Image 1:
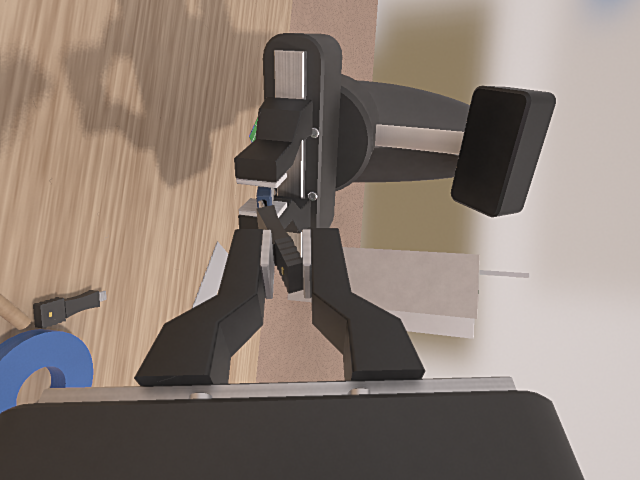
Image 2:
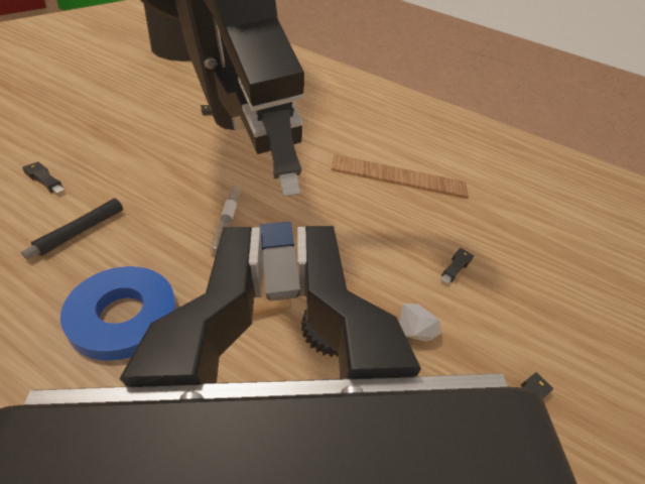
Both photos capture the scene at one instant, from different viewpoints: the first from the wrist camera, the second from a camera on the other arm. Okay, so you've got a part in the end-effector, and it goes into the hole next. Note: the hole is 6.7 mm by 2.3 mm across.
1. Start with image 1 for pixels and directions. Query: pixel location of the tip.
[261, 206]
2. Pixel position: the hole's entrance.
[264, 207]
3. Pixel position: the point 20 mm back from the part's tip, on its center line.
[276, 238]
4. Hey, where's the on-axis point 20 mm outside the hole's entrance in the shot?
[260, 234]
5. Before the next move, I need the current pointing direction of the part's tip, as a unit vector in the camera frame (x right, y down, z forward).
[-0.37, -0.59, 0.72]
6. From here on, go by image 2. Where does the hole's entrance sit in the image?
[275, 226]
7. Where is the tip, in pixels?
[291, 194]
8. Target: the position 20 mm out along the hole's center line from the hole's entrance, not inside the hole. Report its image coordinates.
[269, 174]
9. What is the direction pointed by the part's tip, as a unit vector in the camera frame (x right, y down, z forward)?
[0.20, 0.97, -0.10]
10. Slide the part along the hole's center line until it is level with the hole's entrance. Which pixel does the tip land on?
[295, 224]
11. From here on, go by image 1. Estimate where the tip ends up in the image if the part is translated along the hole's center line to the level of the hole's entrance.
[263, 192]
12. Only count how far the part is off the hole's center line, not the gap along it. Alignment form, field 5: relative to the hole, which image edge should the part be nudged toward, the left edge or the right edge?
Right edge
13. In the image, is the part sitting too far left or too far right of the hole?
Left
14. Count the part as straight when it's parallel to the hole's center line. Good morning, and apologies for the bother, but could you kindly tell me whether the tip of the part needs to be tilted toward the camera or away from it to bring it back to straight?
Away
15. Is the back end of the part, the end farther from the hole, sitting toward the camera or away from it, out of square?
Away from it
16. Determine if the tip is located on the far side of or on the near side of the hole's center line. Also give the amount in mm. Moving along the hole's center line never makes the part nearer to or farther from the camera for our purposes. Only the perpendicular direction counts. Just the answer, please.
6.3 mm to the near side
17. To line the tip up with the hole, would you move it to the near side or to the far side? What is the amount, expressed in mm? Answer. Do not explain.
6.3 mm to the far side
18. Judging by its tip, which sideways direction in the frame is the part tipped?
Left
